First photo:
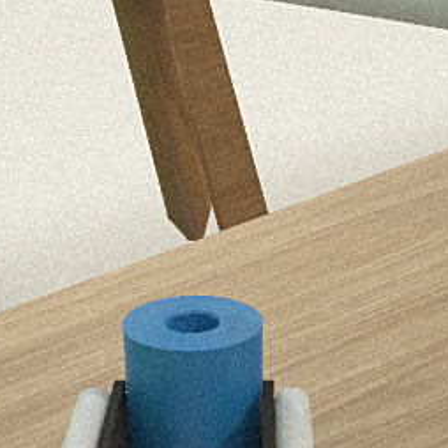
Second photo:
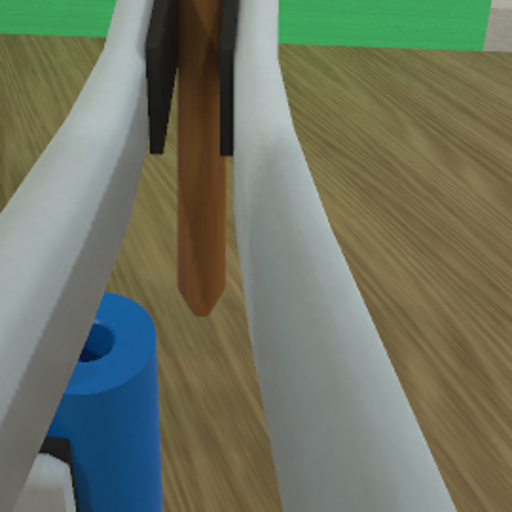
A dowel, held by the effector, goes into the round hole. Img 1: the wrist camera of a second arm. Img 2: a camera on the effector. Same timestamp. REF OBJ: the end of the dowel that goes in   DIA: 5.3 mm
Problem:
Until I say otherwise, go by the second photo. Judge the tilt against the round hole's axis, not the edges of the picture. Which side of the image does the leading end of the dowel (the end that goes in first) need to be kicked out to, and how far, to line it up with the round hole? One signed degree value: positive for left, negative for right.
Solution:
-2°
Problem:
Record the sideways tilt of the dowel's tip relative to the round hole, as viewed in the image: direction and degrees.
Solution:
Left, 2°
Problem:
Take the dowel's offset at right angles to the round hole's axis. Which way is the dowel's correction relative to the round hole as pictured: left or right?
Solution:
Left
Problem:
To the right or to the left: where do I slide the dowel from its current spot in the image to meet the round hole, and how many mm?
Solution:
To the left, 12.6 mm
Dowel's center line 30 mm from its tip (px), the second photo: (202, 52)
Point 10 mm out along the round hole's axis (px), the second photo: (83, 271)
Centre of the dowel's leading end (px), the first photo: (196, 237)
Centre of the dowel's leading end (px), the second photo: (201, 311)
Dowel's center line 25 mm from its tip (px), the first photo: (141, 16)
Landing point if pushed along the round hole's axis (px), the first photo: (197, 278)
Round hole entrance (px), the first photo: (192, 321)
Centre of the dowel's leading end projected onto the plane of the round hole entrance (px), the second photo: (202, 346)
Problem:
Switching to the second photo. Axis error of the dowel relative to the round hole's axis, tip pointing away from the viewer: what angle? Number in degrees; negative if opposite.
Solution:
-12
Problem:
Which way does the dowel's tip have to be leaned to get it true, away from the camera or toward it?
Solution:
Away
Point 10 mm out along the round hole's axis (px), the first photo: (189, 231)
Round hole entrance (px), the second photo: (88, 340)
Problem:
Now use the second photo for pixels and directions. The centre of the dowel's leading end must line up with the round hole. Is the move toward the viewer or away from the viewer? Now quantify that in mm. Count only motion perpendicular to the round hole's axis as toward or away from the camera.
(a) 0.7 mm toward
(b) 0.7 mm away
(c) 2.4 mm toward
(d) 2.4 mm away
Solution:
d
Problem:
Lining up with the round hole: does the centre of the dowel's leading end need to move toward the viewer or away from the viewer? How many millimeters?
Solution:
Away, 2.4 mm
